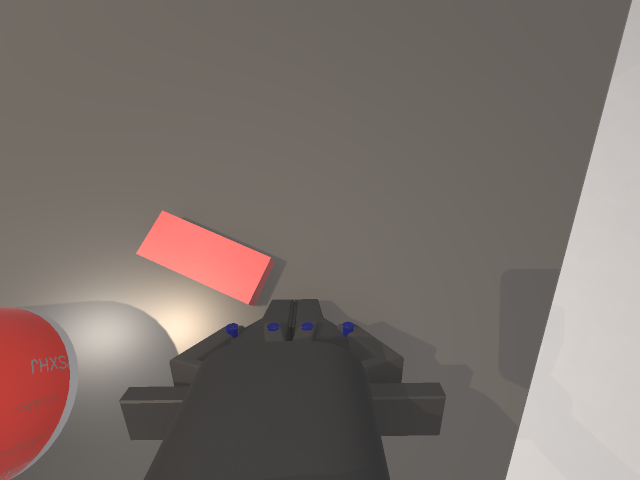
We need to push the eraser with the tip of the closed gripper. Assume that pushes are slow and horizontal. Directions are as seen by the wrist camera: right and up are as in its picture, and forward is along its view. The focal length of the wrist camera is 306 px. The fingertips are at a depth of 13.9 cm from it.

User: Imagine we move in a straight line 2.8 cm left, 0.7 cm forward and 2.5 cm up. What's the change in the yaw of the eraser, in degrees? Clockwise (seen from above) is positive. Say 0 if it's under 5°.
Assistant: -12
